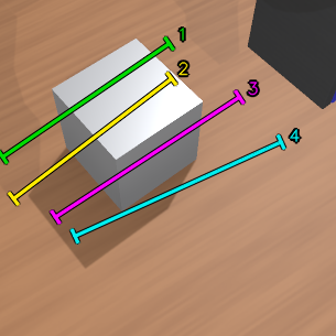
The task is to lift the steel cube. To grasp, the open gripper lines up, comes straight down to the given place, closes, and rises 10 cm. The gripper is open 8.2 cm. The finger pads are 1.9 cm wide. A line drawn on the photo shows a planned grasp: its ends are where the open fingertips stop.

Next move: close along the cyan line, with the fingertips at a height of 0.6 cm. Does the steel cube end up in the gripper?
No
